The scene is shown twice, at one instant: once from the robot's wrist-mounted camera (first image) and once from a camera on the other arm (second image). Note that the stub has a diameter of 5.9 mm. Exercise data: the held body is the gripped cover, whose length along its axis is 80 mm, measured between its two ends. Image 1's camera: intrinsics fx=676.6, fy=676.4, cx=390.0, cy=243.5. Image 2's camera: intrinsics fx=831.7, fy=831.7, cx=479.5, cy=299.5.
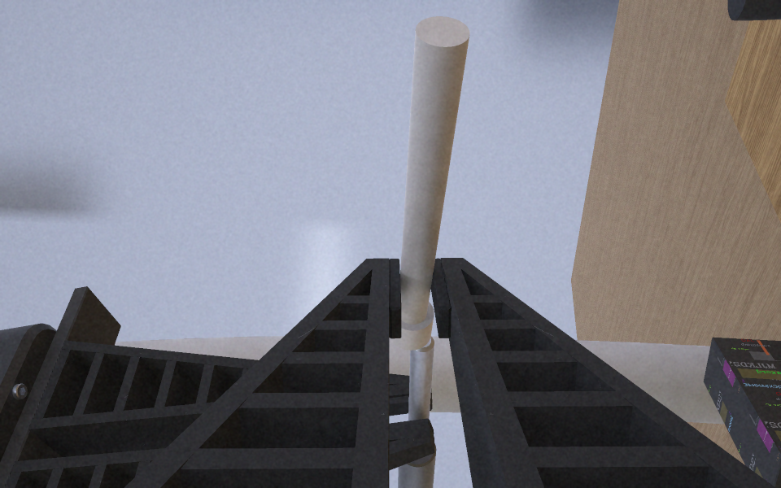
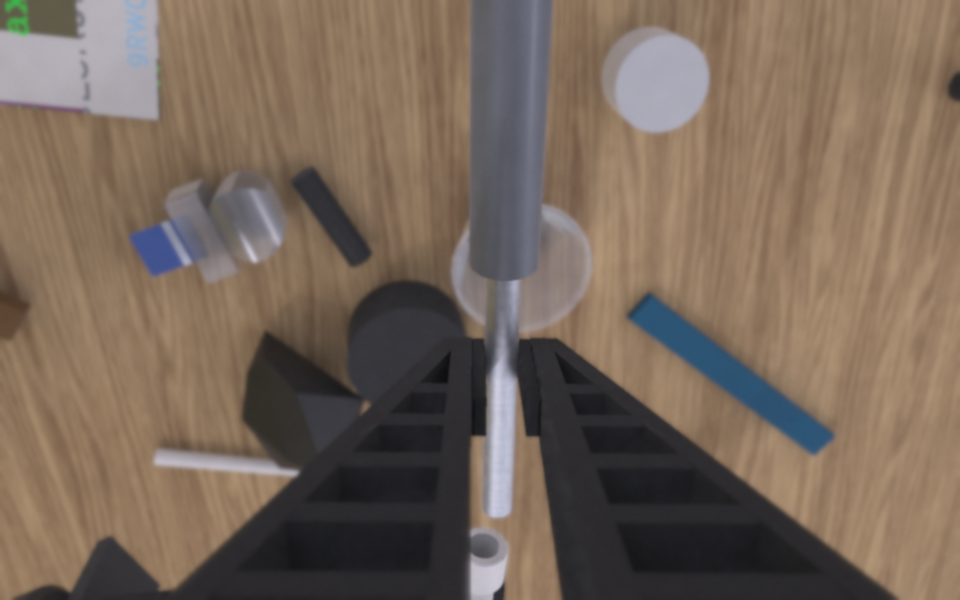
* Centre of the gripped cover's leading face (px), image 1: (410, 332)
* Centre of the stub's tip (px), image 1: (422, 340)
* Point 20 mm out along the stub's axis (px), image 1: (425, 286)
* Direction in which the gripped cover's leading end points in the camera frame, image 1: [-0.04, 0.64, 0.76]
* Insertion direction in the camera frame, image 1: [0.00, 0.70, 0.71]
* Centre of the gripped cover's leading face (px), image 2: (483, 545)
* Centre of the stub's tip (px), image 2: (496, 509)
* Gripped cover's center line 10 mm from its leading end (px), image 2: (478, 579)
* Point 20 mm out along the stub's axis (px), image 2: (494, 581)
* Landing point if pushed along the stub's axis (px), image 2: (484, 521)
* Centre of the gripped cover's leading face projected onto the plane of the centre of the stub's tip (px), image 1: (409, 349)
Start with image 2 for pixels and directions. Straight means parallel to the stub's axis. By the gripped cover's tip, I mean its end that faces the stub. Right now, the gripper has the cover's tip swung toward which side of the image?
Right
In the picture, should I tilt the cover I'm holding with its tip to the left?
Yes
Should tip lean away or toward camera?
away
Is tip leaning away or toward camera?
toward
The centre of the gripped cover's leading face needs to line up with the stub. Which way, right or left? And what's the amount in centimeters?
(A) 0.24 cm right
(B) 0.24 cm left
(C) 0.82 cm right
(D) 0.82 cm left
A
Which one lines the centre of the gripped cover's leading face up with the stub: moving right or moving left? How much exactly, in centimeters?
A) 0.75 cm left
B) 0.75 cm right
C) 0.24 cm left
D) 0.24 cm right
D
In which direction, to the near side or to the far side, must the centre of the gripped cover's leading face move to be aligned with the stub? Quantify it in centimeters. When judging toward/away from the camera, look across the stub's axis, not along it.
0.33 cm to the far side
